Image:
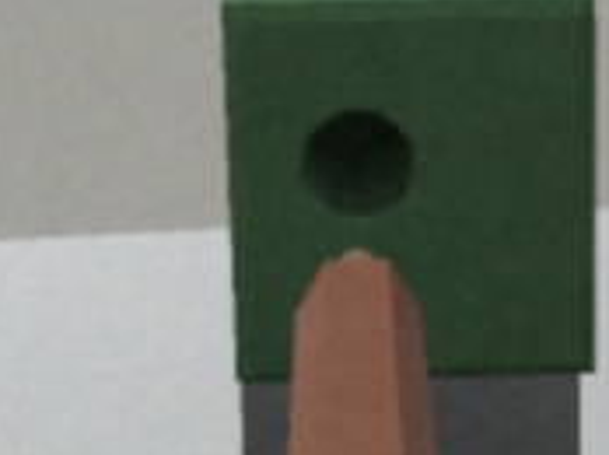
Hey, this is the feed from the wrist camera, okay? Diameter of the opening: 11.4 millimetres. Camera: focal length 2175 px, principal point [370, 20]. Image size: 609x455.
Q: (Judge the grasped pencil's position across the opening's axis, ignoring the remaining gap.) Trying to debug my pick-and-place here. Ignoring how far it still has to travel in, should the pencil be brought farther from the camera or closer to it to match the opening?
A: Closer
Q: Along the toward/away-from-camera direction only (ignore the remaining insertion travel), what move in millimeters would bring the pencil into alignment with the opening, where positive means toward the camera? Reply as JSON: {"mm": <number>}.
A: {"mm": 3.0}
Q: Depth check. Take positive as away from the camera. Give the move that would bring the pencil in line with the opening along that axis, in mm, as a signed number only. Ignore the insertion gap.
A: -3.0
